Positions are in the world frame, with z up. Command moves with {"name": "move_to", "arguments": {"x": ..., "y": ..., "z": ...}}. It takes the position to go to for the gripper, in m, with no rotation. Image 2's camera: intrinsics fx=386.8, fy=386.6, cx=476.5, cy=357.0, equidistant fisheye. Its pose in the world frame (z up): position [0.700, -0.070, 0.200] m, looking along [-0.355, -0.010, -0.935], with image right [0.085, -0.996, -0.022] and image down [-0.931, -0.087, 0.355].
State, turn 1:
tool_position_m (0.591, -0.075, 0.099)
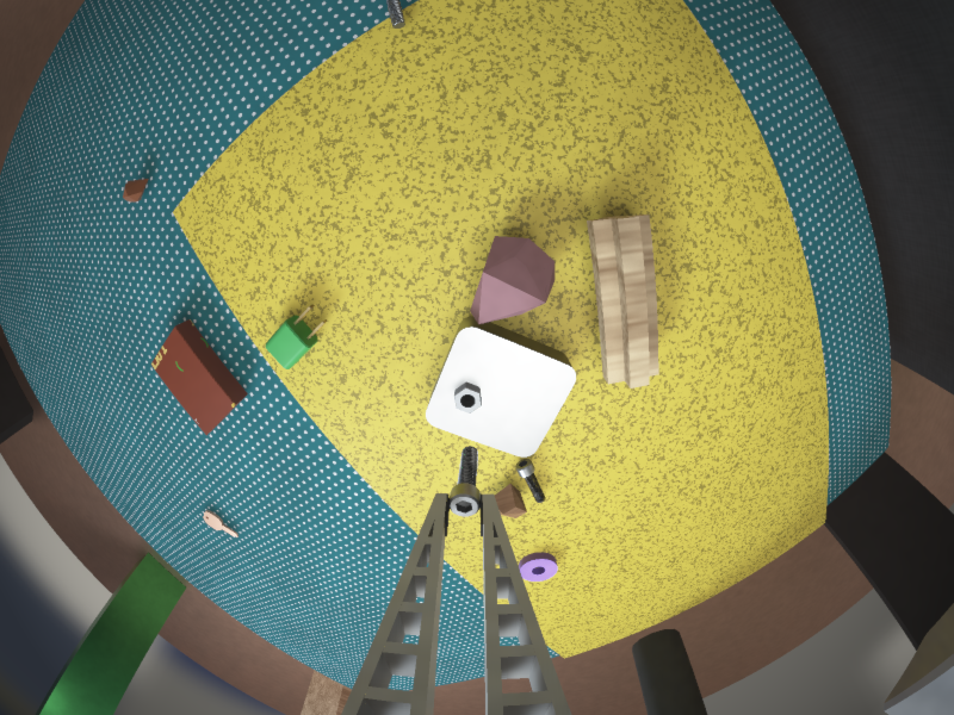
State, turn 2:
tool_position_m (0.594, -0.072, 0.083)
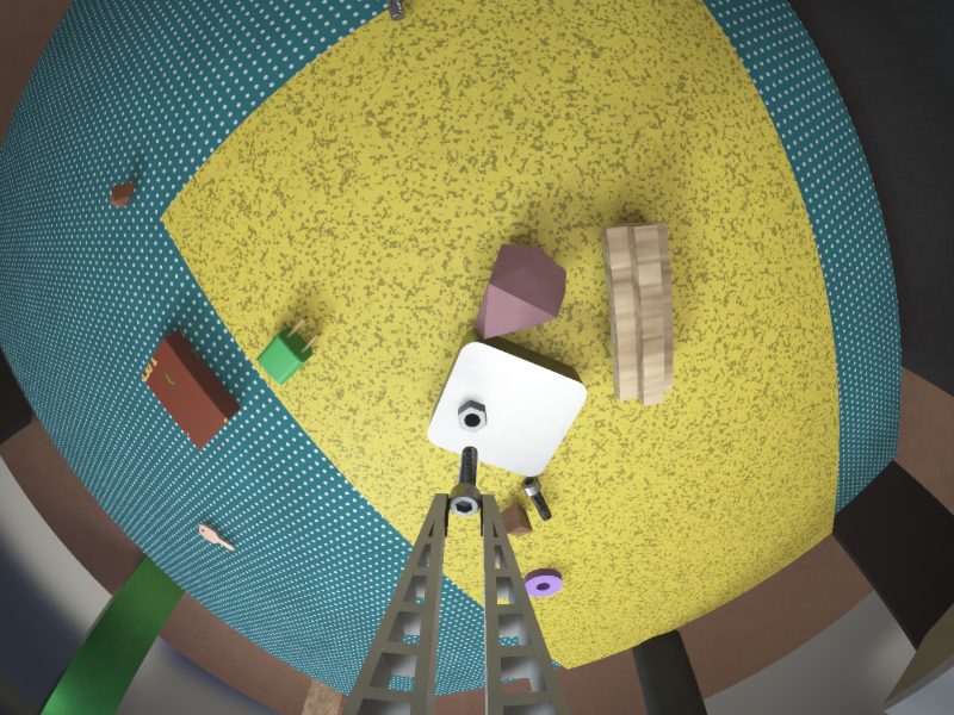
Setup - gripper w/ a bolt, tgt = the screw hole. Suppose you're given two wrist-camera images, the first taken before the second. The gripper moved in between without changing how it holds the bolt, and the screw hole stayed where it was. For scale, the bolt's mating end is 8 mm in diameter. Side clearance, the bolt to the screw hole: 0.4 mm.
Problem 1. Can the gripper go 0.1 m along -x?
{"name": "move_to", "arguments": {"x": 0.494, "y": -0.072, "z": 0.083}}
